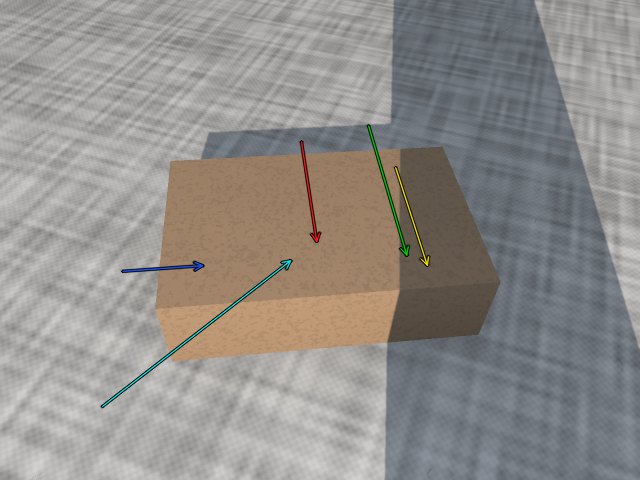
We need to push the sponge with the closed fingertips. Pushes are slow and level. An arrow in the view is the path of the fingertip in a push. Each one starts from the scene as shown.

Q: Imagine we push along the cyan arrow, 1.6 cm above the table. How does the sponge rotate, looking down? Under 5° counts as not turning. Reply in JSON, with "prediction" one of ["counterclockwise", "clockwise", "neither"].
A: {"prediction": "clockwise"}

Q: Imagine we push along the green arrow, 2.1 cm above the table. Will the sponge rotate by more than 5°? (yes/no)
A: yes

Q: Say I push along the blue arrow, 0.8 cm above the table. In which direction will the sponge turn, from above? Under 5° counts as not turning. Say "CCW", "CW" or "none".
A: none
